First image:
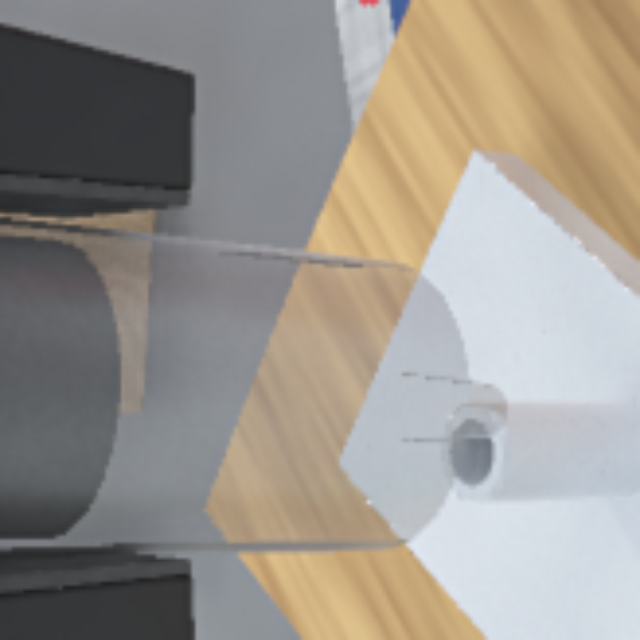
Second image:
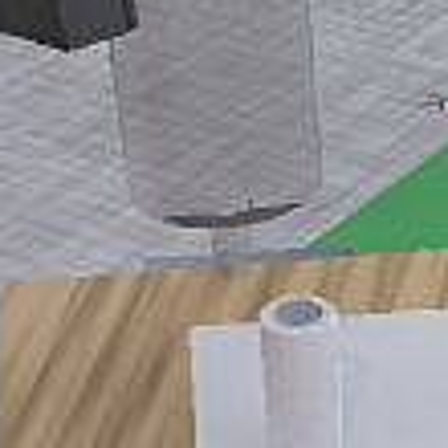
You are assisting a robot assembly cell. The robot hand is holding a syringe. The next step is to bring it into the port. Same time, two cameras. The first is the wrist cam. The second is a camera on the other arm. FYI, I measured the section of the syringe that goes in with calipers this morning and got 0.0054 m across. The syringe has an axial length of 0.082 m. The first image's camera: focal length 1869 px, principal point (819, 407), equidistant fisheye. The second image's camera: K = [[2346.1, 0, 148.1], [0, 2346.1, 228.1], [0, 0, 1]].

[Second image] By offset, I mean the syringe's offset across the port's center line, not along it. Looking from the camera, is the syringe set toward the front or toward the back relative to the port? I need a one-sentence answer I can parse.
It is set toward the back.
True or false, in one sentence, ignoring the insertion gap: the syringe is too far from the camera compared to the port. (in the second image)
True, it is too far from the camera.
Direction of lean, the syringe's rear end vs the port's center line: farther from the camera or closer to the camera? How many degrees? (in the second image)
closer, 0.8°
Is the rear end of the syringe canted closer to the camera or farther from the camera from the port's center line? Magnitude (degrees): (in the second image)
closer, 0.8°
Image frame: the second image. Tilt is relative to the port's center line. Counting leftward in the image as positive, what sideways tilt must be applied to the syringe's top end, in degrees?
-1.7°
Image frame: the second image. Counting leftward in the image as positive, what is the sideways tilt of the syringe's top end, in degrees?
1.7°
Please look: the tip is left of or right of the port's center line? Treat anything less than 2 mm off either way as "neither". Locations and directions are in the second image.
left
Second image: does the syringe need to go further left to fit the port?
no
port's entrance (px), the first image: (471, 452)
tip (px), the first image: (489, 411)
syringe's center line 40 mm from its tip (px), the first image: (42, 389)
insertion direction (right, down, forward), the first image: [0.62, 0.00, 0.78]
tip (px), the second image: (234, 270)
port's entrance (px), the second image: (297, 312)
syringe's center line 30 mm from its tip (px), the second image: (209, 28)
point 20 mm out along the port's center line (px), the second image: (289, 153)
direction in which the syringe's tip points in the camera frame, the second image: [0.11, 0.87, 0.49]
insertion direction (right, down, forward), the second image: [0.08, 0.88, 0.48]
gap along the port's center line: 4.0 mm
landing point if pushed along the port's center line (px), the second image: (236, 300)
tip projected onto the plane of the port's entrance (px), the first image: (526, 411)
